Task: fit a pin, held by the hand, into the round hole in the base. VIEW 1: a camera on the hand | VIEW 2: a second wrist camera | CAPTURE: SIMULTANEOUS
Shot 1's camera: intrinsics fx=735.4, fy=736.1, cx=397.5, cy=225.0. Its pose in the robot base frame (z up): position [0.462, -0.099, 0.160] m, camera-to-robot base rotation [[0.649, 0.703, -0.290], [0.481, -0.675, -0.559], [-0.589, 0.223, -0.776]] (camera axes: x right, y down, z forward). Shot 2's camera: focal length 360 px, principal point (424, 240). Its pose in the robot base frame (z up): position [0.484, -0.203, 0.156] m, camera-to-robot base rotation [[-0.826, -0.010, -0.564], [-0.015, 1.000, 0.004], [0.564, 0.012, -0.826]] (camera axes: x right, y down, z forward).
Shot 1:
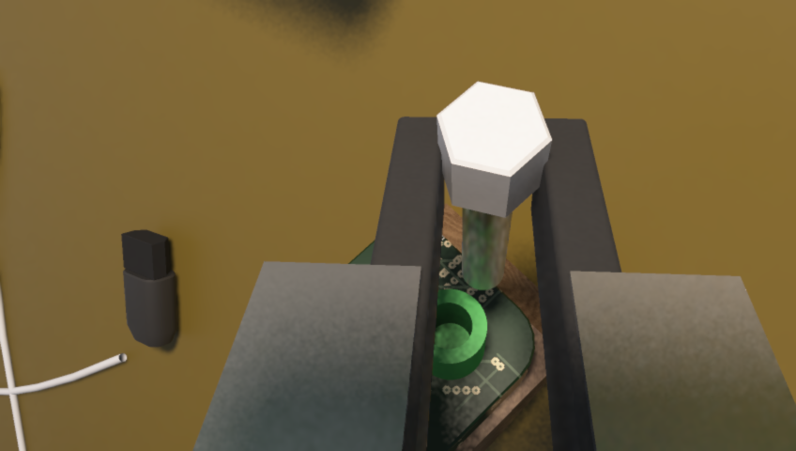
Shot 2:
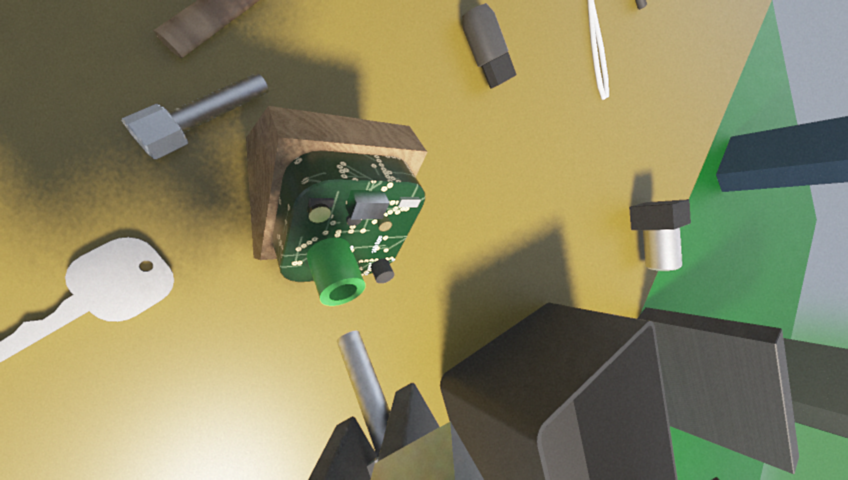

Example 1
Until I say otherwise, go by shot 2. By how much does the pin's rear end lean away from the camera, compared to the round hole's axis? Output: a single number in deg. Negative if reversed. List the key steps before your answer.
If it were straight, the pin would be seen about 67° from end-on
It's seen about 71° from end-on
Its rear end leans 71 - 67 = 4° away from the camera, so its tip points towards the camera
So: +4
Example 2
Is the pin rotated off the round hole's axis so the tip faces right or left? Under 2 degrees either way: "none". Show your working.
Tip at (348, 336)
20 mm back along its center line: (371, 398)
If it were straight, that would be at (369, 398)
The difference has a component of 1.6 px right
At about 3.62 px/mm, that's 1.6 / 3.62 = 0.4 mm
Its rear end leans asin(0.4 / 20) = 1° that way, so its tip points left
So: none
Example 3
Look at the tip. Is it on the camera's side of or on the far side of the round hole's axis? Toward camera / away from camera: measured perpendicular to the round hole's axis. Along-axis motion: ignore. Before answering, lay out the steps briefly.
Shot 2: tip at (348, 336), round hole at (343, 292)
Shot 1: tip at (482, 270), round hole at (448, 325)
Let g be the gap along the axis, d the offset away from shot 2's camera, and s the offset to the right in shot 2
s ≈ -3.0 mm
In shot 2 it looks 13.7 mm out along the axis: 0.87 g + 0.5 d + 0.01 s = 13.7
In shot 1 it looks 9.5 mm out along the axis: 0.25 g + 0.87 d + 0.42 s = 9.5
Solving: g = 10.4 mm, d = 9.4 mm
So: Far side
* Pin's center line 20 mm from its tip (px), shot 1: (486, 220)
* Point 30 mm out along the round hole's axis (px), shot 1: (445, 276)
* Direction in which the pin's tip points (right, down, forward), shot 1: [0.07, 0.44, 0.89]
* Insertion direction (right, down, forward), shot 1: [0.08, 0.38, 0.92]
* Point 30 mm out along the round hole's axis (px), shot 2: (376, 383)
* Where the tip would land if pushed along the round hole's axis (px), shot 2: (338, 309)
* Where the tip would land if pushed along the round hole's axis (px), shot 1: (481, 287)
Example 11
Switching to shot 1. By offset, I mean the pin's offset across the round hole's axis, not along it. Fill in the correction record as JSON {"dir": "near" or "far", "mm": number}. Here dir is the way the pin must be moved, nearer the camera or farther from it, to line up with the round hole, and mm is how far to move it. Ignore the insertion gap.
{"dir": "near", "mm": 7.7}
